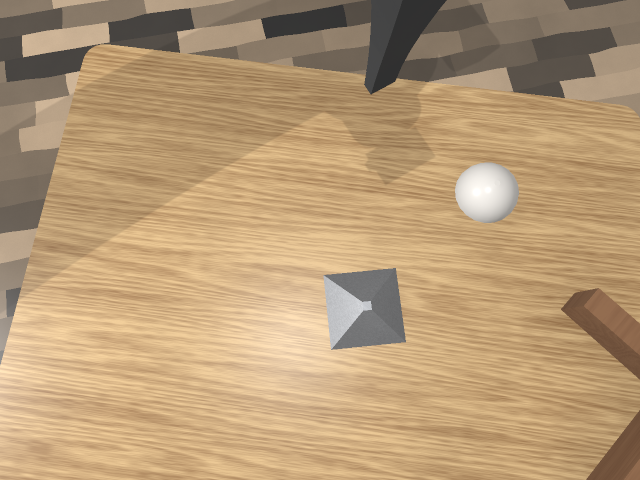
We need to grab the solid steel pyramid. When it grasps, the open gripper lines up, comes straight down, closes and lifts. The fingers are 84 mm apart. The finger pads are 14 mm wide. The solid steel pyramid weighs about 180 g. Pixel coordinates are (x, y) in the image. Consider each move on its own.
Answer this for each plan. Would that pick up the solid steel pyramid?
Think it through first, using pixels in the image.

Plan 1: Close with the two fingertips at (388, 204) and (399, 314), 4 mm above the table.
Way in: a finger hits the solid steel pyramid at (393, 321).
Answer: No.

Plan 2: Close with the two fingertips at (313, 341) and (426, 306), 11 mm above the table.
Way in: clear.
The fingers overlap it by 8 mm from their tips.
They meet a corner or a slope.
That's too steep for friction to hold.
Answer: No.
